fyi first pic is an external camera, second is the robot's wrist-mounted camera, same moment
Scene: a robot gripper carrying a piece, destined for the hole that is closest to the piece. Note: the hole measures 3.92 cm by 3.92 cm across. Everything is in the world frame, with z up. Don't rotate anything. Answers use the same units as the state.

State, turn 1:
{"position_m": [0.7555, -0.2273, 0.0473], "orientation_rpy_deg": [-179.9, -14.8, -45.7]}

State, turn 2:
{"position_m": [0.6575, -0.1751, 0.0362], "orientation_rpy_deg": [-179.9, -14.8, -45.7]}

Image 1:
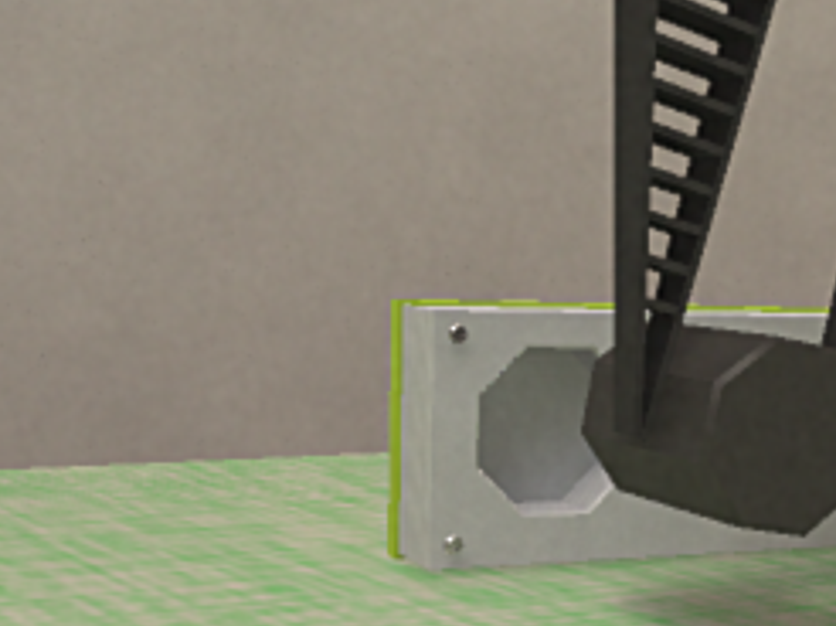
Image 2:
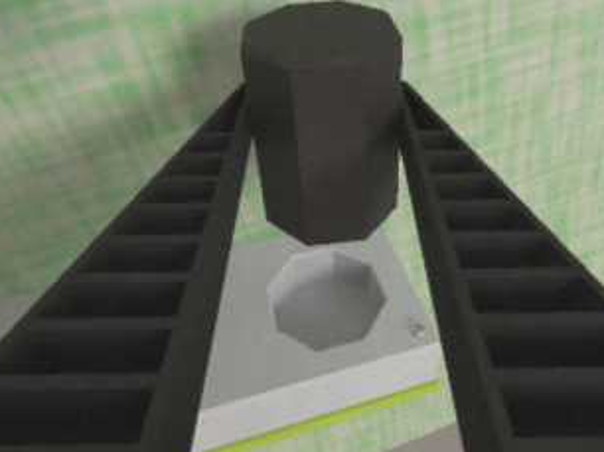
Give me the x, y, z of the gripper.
[0.6575, -0.1751, 0.0362]
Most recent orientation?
[-179.9, -14.8, -45.7]
